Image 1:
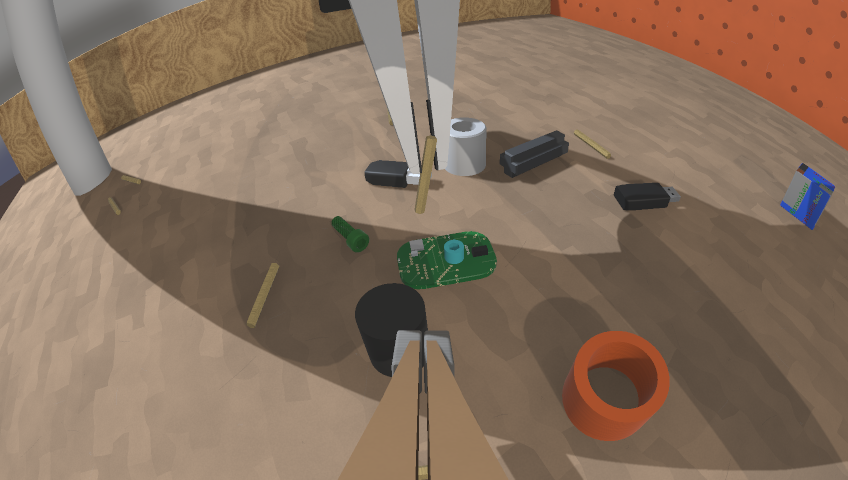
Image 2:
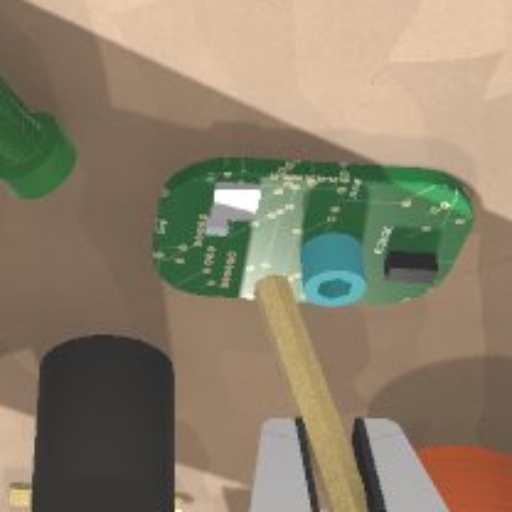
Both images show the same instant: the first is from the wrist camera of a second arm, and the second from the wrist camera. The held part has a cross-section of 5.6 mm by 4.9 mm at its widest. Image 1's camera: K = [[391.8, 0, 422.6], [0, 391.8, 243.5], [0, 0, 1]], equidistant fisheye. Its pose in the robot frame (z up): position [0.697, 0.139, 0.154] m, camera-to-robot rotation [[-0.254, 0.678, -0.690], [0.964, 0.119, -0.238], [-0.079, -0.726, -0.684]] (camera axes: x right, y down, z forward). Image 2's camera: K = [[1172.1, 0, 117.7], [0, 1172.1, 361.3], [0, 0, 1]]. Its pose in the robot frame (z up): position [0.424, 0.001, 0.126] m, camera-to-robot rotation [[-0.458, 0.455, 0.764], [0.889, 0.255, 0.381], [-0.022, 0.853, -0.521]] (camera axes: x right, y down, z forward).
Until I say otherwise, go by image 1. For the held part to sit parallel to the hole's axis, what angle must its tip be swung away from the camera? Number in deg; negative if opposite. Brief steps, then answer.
If it were straight, the held part would be seen about 52° from end-on
It's seen about 56° from end-on
Its rear end leans 56 - 52 = 4° farther from the camera, so its tip points closer to the camera
=> 4
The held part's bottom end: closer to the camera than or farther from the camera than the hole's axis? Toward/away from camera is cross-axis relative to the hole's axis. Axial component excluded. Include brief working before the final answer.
Image 1: tip at [419, 211], hole at [454, 246]
Image 2: tip at [269, 283], hole at [334, 288]
Let g be the gap along the axis, d the offset away from image 1's camera, and s the offset to the right in image 1
s ≈ -16.9 mm
In image 1 it looks 19.2 mm out along the axis: 0.72 g + 0.69 d + 0.04 s = 19.2
In image 2 it looks -1.7 mm out along the axis: 0.82 g - 0.52 d + 0.22 s = -1.7
Solving: g = 12.5 mm, d = 15.8 mm
=> farther
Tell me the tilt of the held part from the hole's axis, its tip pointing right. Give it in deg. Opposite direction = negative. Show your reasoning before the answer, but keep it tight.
Tip at [419, 211]
30 mm back along its center line: [427, 161]
If it were straight, that would be at [414, 163]
The difference has a component of 13.5 px right
At about 2.05 px/mm, that's 13.5 / 2.05 = 6.6 mm
Its rear end leans asin(6.6 / 30) = 13° that way, so its tip points left
=> -13
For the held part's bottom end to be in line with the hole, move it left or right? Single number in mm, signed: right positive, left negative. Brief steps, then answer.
Tip at [419, 211], hole at [454, 246]
Gap along the axis ≈ 12.4 mm
Pushed straight in, it lands at [421, 229]
Its miss has a component of 31.4 px left
Scale that way ≈ 1.86 px/mm
Offset = 31.4 / 1.86 = 16.9 mm
=> 16.9
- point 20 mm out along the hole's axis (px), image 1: [452, 217]
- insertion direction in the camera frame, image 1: [0.08, 0.73, 0.68]
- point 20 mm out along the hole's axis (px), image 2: [343, 391]
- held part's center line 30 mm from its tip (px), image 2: [331, 456]
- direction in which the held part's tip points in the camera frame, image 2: [-0.21, -0.82, 0.54]
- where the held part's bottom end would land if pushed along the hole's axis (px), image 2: [266, 218]
